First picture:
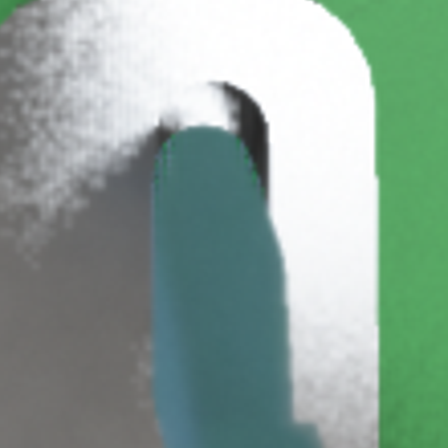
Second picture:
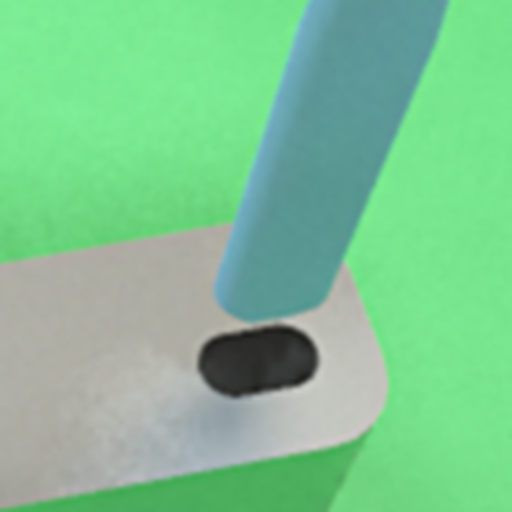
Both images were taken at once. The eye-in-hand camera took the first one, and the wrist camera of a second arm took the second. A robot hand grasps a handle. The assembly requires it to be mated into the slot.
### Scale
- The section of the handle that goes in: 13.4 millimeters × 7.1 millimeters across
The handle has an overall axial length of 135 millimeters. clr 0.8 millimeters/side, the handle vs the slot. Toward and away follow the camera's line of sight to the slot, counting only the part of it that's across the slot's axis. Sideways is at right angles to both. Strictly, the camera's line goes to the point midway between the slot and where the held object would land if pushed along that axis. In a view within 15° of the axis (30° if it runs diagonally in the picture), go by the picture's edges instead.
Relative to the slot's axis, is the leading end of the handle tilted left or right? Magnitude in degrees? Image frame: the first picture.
0.0°
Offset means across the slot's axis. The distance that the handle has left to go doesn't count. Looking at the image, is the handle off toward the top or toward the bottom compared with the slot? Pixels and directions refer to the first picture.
It's off toward the bottom of the image.
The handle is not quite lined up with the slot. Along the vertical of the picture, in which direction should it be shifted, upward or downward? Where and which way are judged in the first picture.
Upward
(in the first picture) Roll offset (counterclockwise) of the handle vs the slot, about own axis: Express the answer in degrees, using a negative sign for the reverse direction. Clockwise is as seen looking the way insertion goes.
-1.6
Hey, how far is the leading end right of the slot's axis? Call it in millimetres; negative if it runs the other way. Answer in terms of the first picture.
-1.1
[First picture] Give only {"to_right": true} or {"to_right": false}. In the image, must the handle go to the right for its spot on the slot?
{"to_right": true}
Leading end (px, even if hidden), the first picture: (202, 212)
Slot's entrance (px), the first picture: (213, 177)
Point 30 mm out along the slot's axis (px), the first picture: (222, 225)
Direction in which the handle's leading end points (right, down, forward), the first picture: [0.01, 0.01, 1.00]
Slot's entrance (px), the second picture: (258, 360)
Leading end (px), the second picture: (265, 304)
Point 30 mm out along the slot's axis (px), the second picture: (306, 237)
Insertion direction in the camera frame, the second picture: [0.01, 0.53, 0.85]
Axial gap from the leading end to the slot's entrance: 12.9 mm
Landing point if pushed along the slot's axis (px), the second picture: (246, 354)
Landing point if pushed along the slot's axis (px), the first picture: (199, 192)
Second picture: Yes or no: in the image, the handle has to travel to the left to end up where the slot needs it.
No
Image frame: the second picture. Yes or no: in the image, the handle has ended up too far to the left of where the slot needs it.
Yes
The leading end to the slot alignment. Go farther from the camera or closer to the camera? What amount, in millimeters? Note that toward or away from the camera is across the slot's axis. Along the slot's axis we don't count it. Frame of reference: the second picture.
0.2 mm closer
